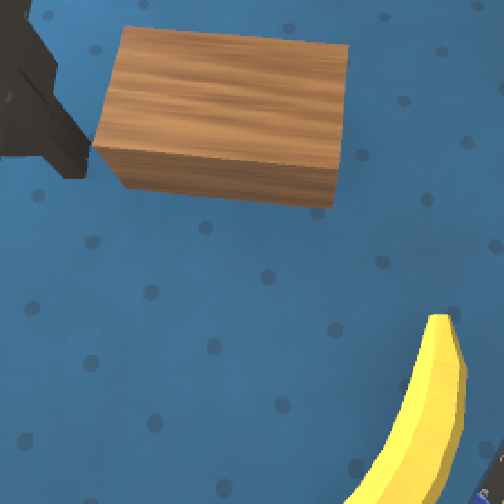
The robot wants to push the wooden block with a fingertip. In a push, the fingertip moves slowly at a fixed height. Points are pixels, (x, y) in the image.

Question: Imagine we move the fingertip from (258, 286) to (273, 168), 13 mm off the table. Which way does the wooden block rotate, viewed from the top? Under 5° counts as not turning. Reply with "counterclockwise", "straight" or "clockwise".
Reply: counterclockwise
